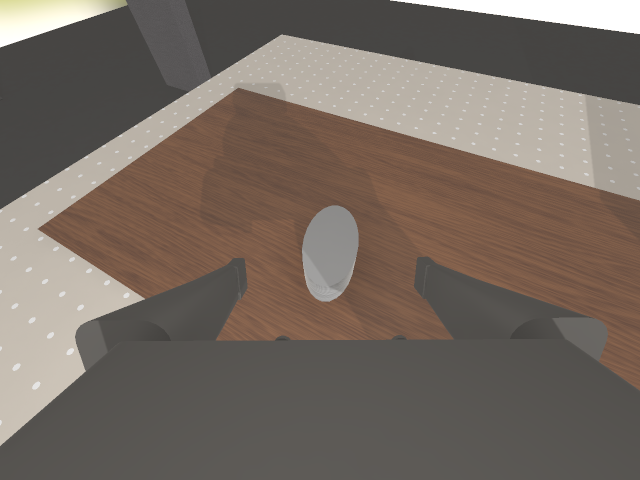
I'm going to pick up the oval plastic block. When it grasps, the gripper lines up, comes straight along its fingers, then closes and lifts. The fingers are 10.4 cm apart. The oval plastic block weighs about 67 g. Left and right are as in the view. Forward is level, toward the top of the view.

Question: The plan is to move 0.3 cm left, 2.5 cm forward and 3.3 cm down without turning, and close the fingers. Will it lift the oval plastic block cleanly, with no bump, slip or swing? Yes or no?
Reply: Yes

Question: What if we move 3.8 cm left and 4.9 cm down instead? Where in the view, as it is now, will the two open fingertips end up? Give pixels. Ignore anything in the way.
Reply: [214, 301] and [346, 300]

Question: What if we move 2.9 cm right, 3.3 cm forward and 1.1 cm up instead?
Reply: [293, 220] and [453, 219]

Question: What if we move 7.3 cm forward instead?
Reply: [261, 188] and [395, 187]

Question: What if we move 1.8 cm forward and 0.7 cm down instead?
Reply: [253, 254] and [406, 253]

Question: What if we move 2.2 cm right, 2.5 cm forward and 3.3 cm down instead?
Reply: [290, 262] and [423, 262]

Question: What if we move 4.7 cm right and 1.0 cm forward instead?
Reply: [323, 258] and [486, 257]

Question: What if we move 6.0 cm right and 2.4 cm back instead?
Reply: [346, 311] and [531, 310]
